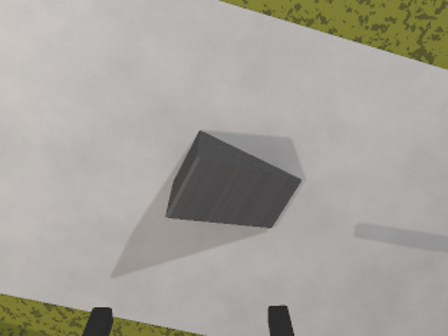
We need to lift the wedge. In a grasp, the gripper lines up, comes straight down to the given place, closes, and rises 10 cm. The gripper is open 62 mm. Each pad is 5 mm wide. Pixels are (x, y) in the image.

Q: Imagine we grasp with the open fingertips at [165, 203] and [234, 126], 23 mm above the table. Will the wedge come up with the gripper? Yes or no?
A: Yes
